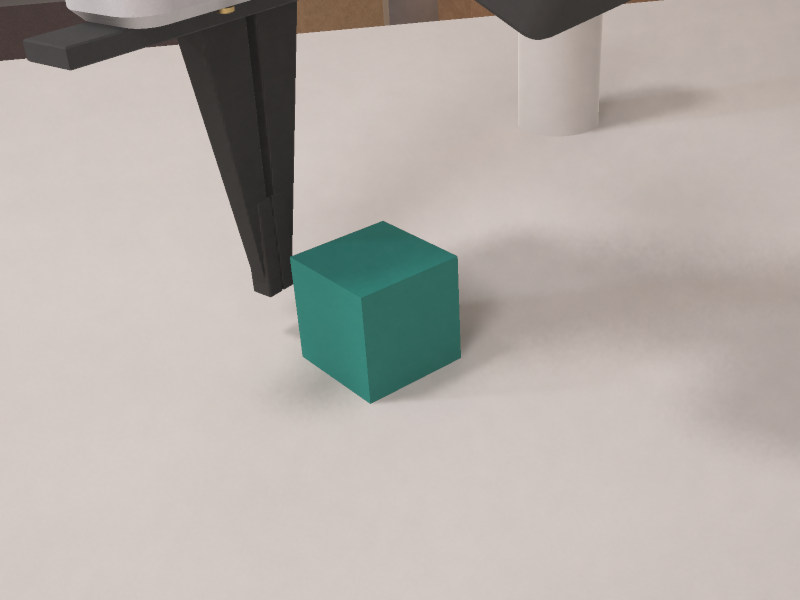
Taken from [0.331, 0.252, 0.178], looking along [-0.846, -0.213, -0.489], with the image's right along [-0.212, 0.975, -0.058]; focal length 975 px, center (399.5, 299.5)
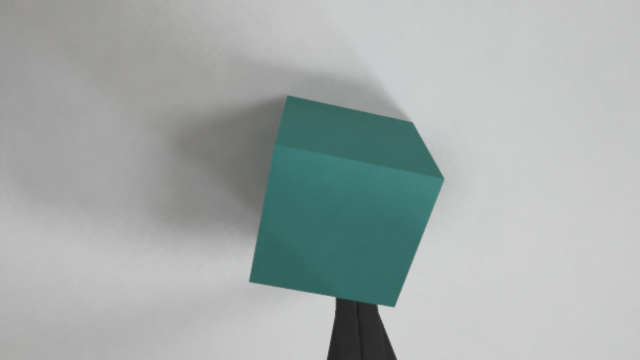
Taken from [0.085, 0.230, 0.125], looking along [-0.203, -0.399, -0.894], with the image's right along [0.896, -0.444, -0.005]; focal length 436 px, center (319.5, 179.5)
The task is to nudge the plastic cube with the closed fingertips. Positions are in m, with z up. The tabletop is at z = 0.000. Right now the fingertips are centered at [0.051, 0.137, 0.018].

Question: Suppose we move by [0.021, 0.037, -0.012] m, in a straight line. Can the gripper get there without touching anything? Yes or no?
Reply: No

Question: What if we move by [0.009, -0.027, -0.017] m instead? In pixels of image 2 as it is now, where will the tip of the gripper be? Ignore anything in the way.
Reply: [404, 314]
